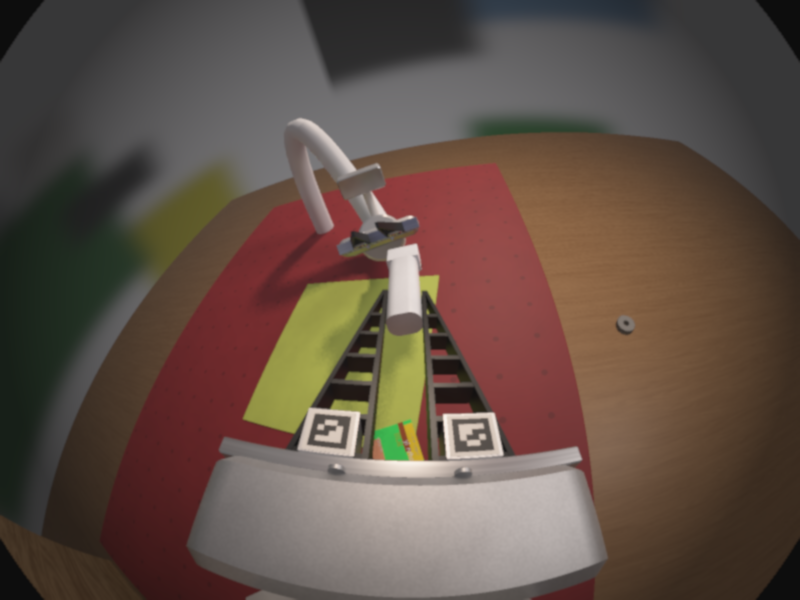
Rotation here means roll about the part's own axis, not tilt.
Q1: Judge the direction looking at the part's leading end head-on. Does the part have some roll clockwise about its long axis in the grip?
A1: yes
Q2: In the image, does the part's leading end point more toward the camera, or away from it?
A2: away
